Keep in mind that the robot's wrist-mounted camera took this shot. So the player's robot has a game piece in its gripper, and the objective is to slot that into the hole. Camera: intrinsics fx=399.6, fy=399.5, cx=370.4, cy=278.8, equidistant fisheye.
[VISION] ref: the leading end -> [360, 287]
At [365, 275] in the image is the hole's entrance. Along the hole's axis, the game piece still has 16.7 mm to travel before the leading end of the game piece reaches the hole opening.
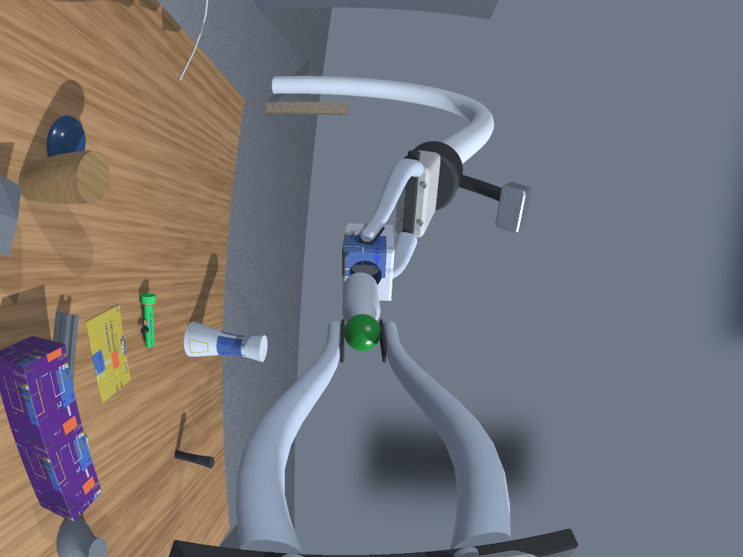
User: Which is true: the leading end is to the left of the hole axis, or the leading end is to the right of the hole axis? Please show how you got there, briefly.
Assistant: Leading end at [360, 287], hole at [365, 275]
Gap along the axis ≈ 16.7 mm
Pushed straight in, it lands at [361, 271]
Its miss has a component of 3.8 px left
Scale that way ≈ 1.77 px/mm
Offset = 3.8 / 1.77 = 2.1 mm
So: Left
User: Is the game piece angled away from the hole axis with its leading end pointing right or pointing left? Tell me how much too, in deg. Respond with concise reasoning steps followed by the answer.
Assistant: Leading end at [360, 287]
50 mm back along its center line: [362, 342]
If it were straight, that would be at [355, 351]
The difference has a component of 6.8 px right
At about 2.38 px/mm, that's 6.8 / 2.38 = 2.9 mm
Its back end leans asin(2.9 / 50) = 3° that way, so its leading end points left
So: Left, 3°
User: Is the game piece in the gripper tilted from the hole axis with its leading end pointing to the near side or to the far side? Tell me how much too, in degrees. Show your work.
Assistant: Leading end at [360, 287]
50 mm back along its center line: [362, 342]
If it were straight, that would be at [355, 351]
The difference has a component of 8.3 px to the near side
At about 1.78 px/mm, that's 8.3 / 1.78 = 4.7 mm
Its back end leans asin(4.7 / 50) = 5° that way, so its leading end points to the far side
So: Far side, 5°
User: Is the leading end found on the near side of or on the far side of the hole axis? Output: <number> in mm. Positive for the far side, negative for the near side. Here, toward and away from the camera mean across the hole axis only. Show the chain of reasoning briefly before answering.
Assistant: Leading end at [360, 287], hole at [365, 275]
Gap along the axis ≈ 16.7 mm
Pushed straight in, it lands at [361, 271]
Its miss has a component of 3.5 px to the near side
Scale that way ≈ 1.53 px/mm
Offset = 3.5 / 1.53 = 2.3 mm
So: -2.3
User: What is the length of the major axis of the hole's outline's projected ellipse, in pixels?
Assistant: 33 px
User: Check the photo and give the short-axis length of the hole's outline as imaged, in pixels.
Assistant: 28 px
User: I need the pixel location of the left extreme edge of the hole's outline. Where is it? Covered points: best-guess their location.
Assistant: [348, 274]
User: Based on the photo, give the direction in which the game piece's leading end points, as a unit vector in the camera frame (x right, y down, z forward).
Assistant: [-0.05, -0.44, 0.90]
